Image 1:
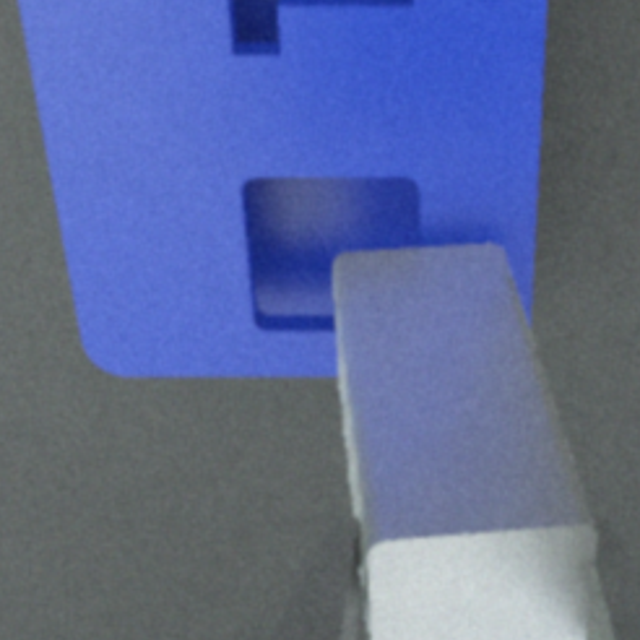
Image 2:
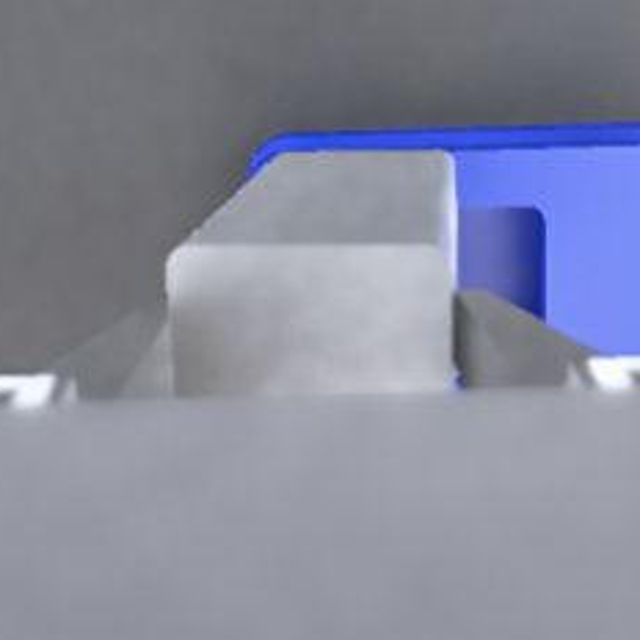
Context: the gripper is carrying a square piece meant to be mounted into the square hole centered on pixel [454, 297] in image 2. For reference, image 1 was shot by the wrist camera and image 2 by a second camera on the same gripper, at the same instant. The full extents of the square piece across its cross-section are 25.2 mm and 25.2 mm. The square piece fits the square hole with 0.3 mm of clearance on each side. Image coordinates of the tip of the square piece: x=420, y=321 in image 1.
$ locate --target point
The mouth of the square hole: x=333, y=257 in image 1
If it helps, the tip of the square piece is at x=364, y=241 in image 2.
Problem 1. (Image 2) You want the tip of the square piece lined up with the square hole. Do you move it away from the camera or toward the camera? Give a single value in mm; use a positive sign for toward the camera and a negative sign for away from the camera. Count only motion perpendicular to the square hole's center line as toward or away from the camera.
-12.1
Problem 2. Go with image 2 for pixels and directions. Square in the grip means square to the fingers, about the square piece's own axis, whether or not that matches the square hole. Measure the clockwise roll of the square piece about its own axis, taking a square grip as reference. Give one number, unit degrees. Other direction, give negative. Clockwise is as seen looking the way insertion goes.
0
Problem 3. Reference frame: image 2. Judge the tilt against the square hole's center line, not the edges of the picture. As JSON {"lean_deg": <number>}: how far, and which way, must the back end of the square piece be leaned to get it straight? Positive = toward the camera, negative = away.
{"lean_deg": -4}
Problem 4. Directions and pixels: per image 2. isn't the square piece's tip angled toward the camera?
no
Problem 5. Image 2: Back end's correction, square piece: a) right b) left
a
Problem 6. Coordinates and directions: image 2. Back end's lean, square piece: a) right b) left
b
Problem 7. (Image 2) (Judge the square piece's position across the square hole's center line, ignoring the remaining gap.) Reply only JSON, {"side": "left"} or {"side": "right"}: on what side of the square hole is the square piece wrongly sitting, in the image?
{"side": "left"}
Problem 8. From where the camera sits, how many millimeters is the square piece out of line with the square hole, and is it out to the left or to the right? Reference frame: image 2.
10.1 mm, to the left
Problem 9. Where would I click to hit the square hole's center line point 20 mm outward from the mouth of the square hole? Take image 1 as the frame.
x=325, y=327
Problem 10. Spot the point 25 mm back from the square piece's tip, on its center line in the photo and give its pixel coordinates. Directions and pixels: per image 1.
x=441, y=421
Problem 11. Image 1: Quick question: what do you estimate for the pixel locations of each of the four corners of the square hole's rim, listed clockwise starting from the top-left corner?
x=239, y=177, x=419, y=176, x=421, y=331, x=254, y=332
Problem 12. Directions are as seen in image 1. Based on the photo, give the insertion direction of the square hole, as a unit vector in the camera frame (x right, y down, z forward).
[-0.01, -0.58, 0.81]
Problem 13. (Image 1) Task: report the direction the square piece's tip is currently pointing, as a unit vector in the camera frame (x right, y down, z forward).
[-0.12, -0.61, 0.78]
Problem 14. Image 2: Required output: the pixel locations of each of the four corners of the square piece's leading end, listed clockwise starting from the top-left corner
x=271, y=152, x=455, y=150, x=457, y=331, x=277, y=330
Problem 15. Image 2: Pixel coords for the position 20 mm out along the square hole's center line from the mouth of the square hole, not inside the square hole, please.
x=472, y=342
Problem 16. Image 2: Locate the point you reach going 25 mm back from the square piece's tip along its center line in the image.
x=347, y=285
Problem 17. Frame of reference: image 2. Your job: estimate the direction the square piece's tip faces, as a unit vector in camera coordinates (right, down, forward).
[0.12, -0.14, 0.98]
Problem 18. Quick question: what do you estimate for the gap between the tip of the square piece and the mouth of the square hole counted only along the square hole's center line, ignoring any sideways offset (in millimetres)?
3.0 mm
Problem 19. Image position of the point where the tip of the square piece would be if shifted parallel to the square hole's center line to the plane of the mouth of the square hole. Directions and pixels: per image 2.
x=363, y=236
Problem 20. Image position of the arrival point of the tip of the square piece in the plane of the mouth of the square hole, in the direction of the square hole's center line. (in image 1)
x=420, y=311
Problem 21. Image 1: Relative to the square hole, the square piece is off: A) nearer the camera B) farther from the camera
B
